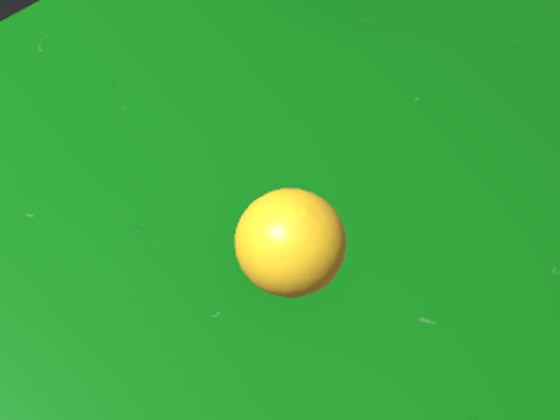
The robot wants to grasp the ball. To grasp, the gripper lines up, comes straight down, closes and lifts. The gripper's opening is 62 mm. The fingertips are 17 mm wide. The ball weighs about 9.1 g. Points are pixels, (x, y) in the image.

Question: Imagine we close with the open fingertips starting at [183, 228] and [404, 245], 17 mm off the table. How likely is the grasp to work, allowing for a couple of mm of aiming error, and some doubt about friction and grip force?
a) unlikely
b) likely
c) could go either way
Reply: b
